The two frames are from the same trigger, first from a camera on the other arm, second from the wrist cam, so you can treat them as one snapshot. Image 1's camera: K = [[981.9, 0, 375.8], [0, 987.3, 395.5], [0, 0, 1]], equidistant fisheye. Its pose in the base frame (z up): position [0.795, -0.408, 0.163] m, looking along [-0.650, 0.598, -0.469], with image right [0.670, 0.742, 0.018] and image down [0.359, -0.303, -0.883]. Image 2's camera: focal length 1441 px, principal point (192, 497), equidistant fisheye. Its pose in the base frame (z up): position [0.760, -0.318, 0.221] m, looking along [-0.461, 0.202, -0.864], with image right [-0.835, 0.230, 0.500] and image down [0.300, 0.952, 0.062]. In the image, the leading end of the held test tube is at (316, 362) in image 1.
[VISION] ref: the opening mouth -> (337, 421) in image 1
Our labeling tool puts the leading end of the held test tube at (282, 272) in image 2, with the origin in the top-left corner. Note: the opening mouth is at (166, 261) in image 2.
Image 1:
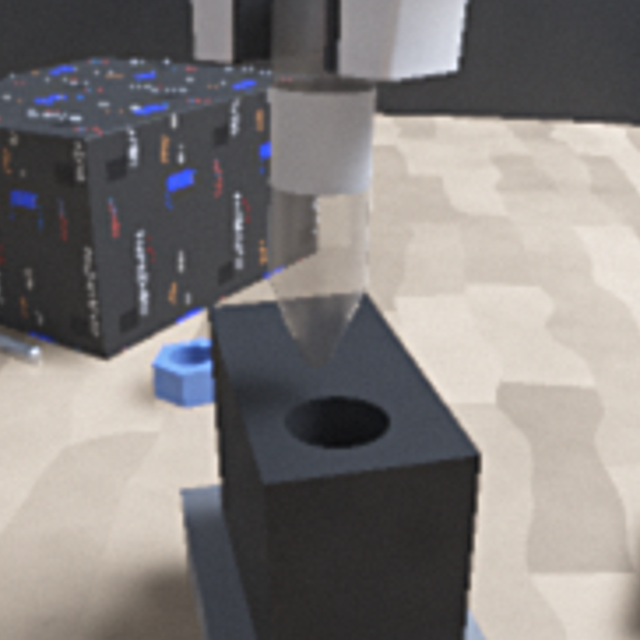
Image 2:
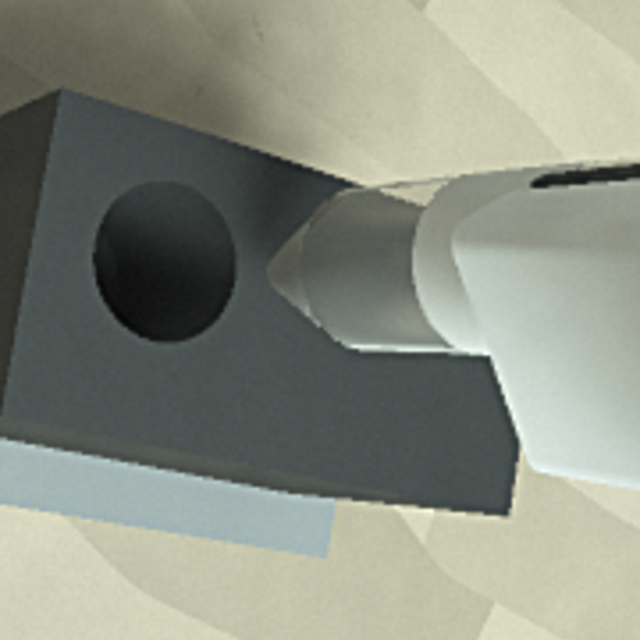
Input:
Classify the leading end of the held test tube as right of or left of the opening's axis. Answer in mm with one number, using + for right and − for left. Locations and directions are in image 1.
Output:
-3.7
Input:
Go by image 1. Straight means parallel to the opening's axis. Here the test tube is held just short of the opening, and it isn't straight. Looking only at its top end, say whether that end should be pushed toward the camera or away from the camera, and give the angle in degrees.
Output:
Toward the camera, 2°
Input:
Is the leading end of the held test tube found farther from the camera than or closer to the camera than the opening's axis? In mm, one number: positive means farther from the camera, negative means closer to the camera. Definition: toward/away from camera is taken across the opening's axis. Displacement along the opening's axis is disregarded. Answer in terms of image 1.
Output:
11.2
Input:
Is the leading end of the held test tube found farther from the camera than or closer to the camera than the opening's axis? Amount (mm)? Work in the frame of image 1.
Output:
Farther, 11.2 mm
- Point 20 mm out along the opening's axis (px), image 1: (337, 316)
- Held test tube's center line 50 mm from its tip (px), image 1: (323, 87)
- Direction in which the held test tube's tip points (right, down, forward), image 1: [-0.04, 0.90, 0.43]
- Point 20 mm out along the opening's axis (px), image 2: (262, 246)
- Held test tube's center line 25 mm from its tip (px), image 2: (424, 265)
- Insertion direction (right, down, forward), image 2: [-0.50, -0.06, 0.86]
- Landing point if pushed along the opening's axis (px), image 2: (254, 275)
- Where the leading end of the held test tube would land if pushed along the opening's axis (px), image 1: (316, 391)
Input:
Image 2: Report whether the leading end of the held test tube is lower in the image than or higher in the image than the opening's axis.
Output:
Lower
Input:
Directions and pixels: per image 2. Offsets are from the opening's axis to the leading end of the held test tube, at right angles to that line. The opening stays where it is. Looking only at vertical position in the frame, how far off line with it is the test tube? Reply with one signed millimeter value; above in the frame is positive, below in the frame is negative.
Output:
-3.1 mm
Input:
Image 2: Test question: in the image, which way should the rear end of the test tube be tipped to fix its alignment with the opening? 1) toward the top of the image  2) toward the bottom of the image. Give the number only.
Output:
1
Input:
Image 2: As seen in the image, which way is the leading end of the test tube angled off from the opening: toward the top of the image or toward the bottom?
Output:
top
